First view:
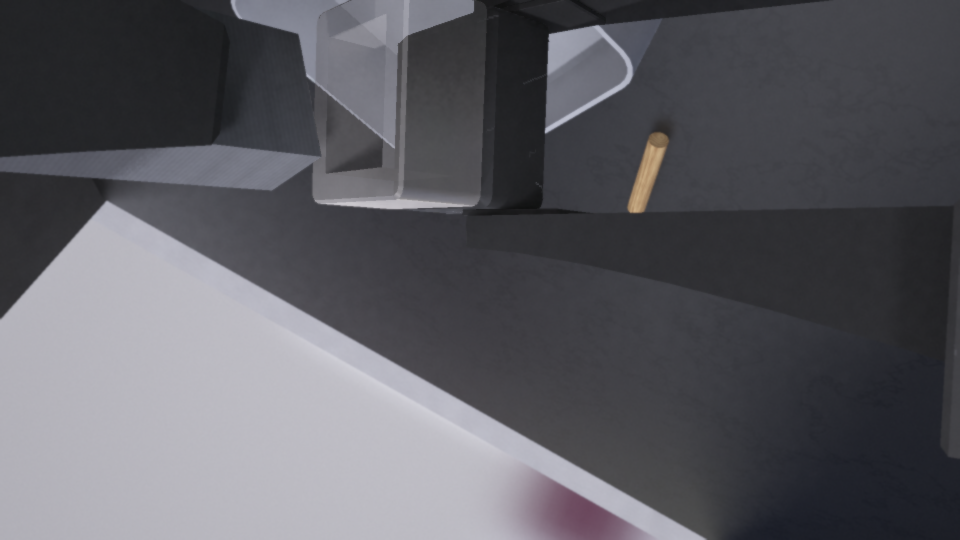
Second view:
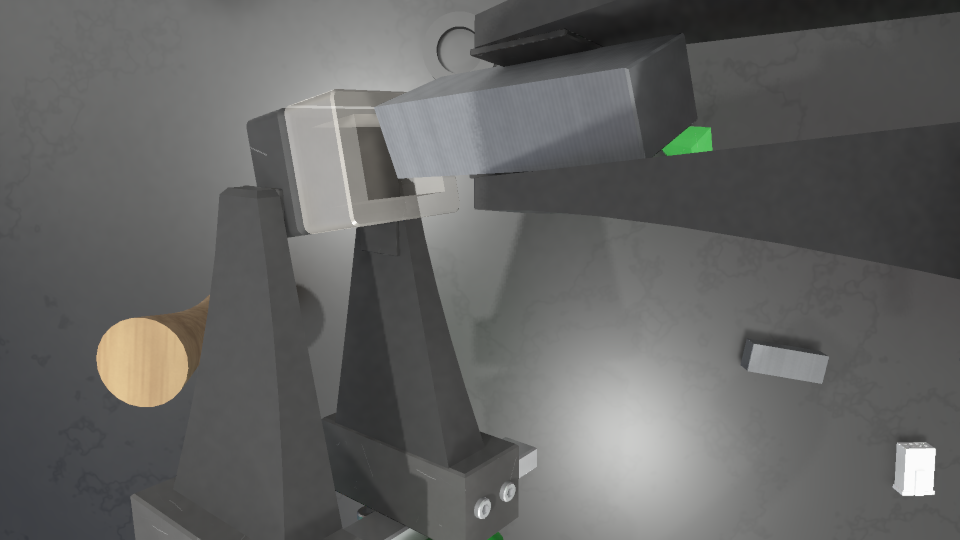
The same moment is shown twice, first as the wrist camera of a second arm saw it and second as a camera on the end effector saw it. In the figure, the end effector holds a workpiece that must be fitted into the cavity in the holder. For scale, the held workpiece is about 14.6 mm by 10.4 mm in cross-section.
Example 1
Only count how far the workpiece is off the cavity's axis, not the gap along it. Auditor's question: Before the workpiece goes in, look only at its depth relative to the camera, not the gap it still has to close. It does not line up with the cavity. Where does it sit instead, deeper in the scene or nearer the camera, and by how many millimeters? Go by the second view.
Nearer the camera, 2.0 mm

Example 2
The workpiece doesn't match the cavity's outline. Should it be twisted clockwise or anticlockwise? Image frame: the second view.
clockwise

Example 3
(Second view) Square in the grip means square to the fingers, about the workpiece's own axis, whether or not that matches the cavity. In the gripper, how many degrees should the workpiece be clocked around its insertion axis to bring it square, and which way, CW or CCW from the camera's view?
26° CW

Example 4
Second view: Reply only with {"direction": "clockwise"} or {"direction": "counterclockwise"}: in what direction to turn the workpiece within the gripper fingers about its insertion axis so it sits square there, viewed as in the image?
{"direction": "clockwise"}

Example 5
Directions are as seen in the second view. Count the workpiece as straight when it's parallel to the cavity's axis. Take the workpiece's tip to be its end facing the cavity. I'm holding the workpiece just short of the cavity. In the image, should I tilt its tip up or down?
Down

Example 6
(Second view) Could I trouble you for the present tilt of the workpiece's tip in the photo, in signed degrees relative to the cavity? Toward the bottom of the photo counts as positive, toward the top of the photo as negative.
-6°

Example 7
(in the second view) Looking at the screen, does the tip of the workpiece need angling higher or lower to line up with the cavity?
Lower

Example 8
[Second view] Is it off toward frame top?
Yes

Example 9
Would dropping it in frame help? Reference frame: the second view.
Yes

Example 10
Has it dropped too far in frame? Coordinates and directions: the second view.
No

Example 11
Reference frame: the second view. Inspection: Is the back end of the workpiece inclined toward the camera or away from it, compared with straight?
The back end is inclined 2° toward the camera.
